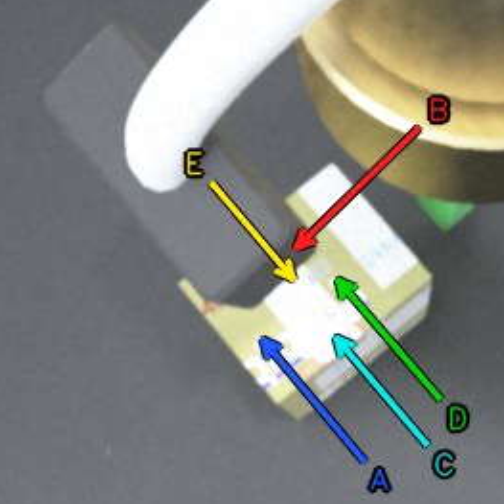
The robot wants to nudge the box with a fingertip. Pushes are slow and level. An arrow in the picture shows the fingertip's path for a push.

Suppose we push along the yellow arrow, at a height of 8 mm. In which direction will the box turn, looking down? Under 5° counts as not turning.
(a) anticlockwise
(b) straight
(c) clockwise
b
